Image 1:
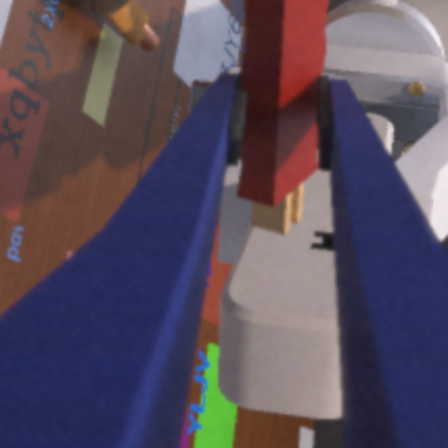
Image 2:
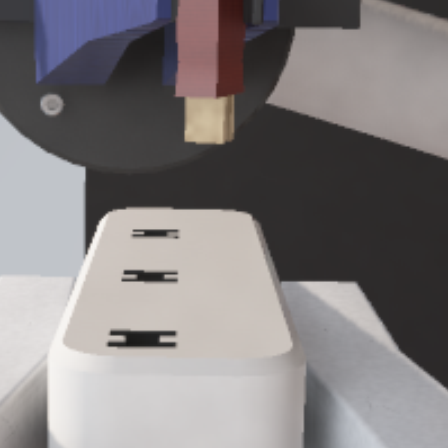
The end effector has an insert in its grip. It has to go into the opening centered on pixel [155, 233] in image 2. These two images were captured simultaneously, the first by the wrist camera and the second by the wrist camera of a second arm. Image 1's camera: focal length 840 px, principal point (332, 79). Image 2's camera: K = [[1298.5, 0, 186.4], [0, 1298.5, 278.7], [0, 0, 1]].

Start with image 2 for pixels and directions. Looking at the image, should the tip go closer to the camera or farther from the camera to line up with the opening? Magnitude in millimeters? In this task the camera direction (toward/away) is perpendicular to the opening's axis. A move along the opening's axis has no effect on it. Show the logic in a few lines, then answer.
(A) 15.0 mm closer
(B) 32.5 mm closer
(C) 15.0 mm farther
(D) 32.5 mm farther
Image 2: tip at (209, 141), opening at (155, 233)
Image 1: tip at (276, 223), opening at (330, 241)
Let g be the gap along the axis, d the offset away from image 2's camera, and s the offset to the right in image 2
s ≈ 6.9 mm
In image 2 it looks 12.9 mm out along the axis: 0.99 g + 0.17 d = 12.9
In image 1 it looks 1.9 mm out along the axis: 0.87 g - 0.5 d + 0.04 s = 1.9
Solving: g = 10.5 mm, d = 15.0 mm
Answer: A
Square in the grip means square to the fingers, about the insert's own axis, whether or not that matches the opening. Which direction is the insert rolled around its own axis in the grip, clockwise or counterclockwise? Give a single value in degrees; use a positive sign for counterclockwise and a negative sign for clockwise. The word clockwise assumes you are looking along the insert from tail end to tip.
-26
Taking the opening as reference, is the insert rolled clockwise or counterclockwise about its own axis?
clockwise
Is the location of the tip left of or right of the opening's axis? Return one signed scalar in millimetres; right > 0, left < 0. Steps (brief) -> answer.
Tip at (209, 141), opening at (155, 233)
Gap along the axis ≈ 10.5 mm
Pushed straight in, it lands at (207, 216)
Its miss has a component of 51.4 px right
Scale that way ≈ 7.45 px/mm
Offset = 51.4 / 7.45 = 6.9 mm
Answer: 6.9
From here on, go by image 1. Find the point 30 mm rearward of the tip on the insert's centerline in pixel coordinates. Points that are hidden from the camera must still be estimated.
(287, 21)
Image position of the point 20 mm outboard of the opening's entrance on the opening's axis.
(339, 128)
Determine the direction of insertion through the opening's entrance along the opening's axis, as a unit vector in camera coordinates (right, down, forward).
[-0.07, 0.94, 0.32]
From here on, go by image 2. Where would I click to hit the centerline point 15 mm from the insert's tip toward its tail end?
(212, 30)
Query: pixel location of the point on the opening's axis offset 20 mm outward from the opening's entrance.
(158, 76)
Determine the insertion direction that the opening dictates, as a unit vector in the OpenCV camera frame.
[-0.02, 0.98, 0.20]
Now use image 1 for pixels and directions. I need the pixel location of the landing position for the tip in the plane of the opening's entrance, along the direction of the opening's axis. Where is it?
(272, 286)
